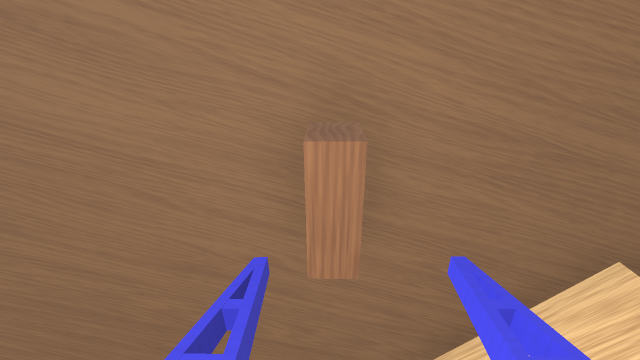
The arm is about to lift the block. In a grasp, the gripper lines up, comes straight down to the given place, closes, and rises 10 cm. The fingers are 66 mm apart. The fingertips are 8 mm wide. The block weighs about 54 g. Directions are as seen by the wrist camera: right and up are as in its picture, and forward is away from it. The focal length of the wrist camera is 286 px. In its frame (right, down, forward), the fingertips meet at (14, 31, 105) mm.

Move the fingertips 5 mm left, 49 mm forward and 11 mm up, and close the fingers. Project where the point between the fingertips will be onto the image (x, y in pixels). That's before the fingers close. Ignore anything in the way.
(336, 218)

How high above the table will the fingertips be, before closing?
31 mm

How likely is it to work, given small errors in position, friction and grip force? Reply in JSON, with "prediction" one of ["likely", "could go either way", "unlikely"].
{"prediction": "likely"}

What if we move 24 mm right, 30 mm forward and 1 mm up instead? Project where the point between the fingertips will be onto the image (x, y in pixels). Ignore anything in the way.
(399, 243)

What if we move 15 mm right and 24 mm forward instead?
(384, 249)

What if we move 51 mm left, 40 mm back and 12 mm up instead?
(154, 264)
